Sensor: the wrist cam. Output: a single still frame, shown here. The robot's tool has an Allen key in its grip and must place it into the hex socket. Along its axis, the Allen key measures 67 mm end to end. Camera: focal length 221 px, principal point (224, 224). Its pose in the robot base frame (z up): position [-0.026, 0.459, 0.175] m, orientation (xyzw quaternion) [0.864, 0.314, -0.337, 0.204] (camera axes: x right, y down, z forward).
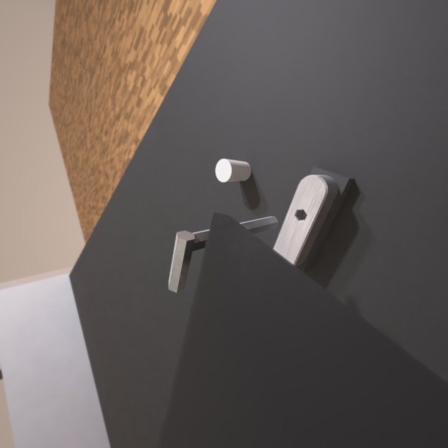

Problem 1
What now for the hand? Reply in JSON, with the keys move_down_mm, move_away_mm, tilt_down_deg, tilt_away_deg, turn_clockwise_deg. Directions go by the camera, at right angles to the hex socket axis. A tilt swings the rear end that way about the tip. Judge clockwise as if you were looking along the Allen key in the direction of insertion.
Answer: {"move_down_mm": 0.1, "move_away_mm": 0.3, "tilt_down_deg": 0, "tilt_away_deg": 0, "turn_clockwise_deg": 0}

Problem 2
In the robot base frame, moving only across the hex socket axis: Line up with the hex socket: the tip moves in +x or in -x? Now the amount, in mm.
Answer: 0.0 mm

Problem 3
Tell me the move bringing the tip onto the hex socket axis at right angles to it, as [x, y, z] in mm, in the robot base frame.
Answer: [0.0, -0.3, 0.0]

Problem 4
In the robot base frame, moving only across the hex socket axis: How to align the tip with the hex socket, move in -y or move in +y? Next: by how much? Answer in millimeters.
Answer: -y, 0.3 mm

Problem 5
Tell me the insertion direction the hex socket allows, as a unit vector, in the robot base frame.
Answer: [0.00, 0.00, -1.00]

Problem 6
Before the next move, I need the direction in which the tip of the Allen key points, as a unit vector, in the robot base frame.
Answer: [0.00, 0.00, -1.00]
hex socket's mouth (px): (300, 215)
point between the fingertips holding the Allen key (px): (217, 229)
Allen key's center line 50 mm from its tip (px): (208, 237)
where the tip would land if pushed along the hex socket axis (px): (300, 215)
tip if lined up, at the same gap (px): (272, 222)
